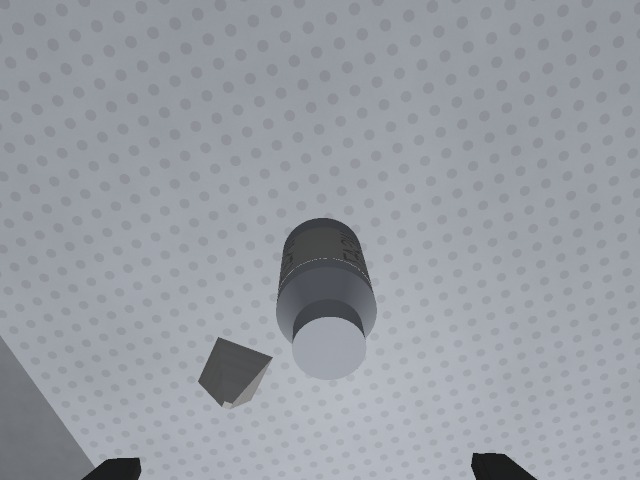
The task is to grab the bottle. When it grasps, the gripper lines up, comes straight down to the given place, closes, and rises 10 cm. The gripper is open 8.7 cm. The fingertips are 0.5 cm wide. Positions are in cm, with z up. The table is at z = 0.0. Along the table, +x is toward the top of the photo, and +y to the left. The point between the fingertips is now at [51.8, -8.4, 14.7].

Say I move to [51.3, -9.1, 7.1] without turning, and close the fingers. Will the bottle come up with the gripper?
Yes.

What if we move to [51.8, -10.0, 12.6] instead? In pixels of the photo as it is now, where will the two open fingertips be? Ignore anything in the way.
[218, 408] and [504, 405]
